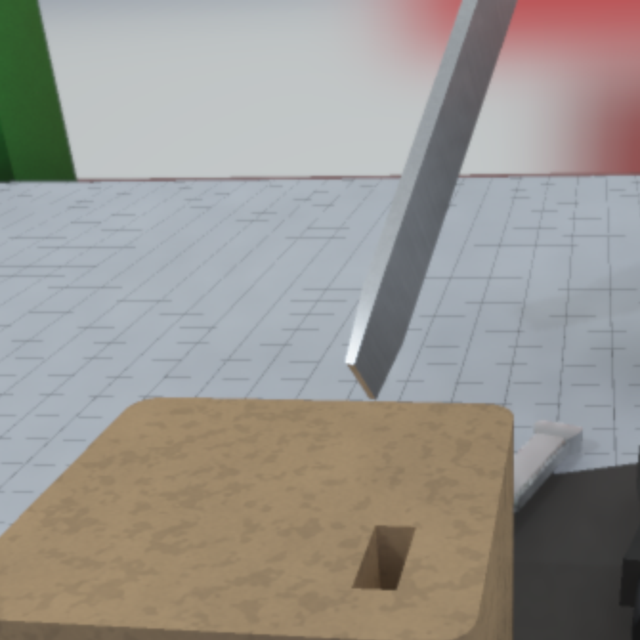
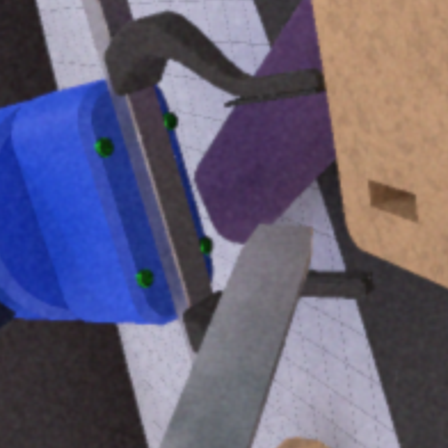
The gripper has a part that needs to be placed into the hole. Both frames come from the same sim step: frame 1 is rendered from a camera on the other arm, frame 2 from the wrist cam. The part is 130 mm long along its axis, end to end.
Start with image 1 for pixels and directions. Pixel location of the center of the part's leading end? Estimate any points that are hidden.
(361, 382)
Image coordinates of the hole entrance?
(385, 556)
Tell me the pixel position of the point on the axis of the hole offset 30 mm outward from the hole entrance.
(367, 314)
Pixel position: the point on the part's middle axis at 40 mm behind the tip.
(464, 80)
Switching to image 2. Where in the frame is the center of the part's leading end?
(286, 227)
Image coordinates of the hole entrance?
(392, 200)
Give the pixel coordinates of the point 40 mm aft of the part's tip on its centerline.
(226, 389)
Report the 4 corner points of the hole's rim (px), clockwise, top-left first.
(367, 178), (415, 194), (418, 223), (370, 206)
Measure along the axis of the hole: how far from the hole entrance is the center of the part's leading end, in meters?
0.022 m
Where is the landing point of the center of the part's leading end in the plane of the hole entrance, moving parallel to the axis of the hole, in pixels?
(394, 193)
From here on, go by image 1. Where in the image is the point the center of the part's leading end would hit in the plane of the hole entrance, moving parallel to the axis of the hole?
(375, 551)
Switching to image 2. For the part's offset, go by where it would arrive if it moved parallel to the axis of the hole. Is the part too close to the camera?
Yes.
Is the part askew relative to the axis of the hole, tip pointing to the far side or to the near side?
Far side
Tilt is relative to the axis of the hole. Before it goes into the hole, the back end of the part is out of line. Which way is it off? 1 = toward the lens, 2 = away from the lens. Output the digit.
1
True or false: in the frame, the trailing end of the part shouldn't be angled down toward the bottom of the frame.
True
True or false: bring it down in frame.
True
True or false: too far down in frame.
False
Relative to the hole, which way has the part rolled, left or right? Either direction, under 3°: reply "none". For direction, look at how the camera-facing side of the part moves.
Right
